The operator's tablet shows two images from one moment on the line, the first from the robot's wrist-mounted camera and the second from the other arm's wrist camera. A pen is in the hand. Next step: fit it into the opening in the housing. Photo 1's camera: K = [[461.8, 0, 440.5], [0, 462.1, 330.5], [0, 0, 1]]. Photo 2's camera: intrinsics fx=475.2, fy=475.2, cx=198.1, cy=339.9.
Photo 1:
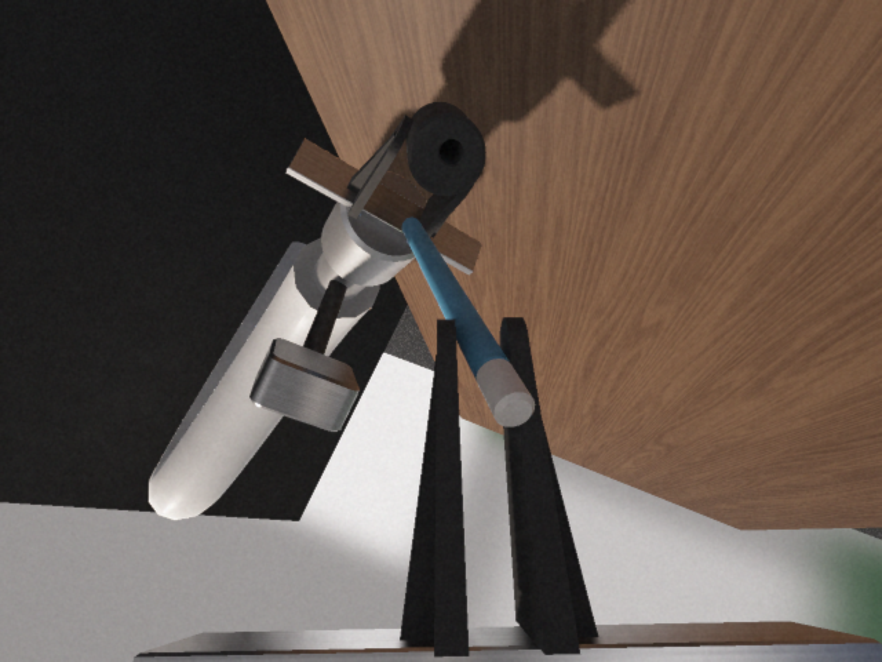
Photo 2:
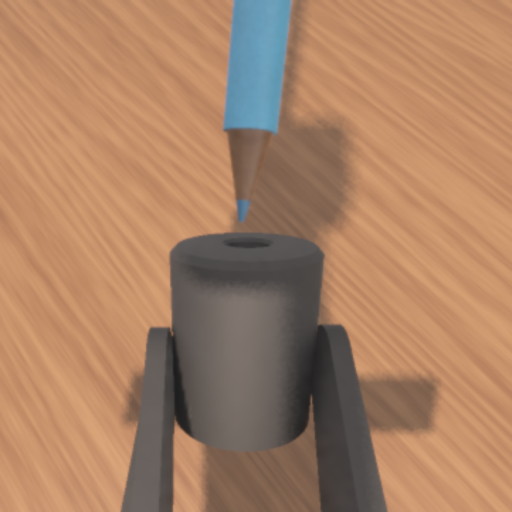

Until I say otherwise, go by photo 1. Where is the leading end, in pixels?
(406, 218)
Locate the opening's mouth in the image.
(451, 152)
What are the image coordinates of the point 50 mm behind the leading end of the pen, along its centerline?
(428, 257)
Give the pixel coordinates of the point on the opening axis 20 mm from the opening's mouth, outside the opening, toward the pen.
(457, 162)
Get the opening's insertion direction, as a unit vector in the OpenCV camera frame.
[-0.08, -0.53, 0.84]
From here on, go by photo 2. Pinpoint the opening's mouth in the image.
(248, 242)
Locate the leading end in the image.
(241, 221)
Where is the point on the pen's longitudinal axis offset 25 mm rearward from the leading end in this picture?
(258, 39)
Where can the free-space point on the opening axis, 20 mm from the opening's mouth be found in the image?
(251, 146)
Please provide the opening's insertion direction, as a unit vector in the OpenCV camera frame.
[0.01, 0.92, 0.39]
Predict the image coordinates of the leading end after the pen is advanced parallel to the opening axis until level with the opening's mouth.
(239, 281)
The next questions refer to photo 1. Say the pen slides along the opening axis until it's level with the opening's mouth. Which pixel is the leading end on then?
(406, 211)
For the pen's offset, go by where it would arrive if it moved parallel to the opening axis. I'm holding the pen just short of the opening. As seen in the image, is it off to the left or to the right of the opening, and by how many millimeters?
To the left, 20 mm
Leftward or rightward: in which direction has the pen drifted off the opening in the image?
Leftward
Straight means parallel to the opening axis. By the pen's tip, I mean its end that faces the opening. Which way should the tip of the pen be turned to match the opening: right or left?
Right
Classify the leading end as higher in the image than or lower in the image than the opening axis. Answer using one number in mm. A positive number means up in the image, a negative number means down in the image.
-25
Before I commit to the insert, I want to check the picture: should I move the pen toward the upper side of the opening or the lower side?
Move it toward the upper side in the picture.
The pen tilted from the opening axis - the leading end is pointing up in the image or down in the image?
Down
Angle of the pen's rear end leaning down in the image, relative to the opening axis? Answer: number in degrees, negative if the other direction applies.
-3
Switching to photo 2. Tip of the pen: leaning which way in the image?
Left
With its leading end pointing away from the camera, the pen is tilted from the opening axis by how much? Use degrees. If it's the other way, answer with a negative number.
-7
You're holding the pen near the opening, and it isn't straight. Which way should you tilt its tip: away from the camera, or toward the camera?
away
